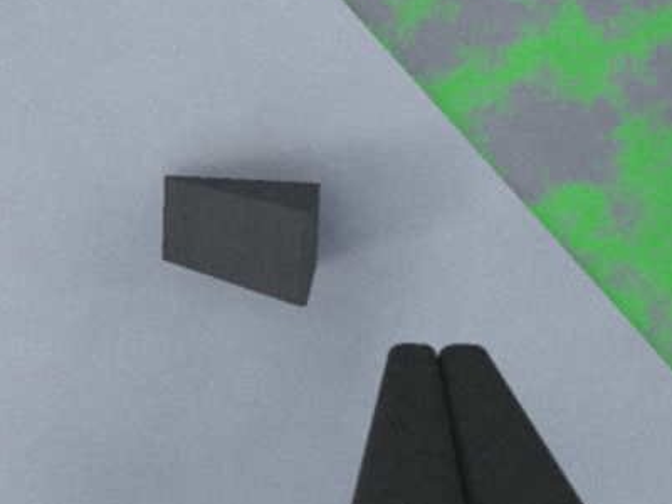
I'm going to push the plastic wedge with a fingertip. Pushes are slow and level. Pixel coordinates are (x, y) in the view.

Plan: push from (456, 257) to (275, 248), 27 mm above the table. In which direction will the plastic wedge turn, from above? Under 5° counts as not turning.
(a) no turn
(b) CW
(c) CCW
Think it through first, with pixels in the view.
In the view, it goes mostly left.
The center of mass is at (257, 232). Projected to the push's height, it's at (248, 247).
The push's line passes through the center of mass.
Pushing left, through the center of mass, slides it with almost no turn.
Answer: a
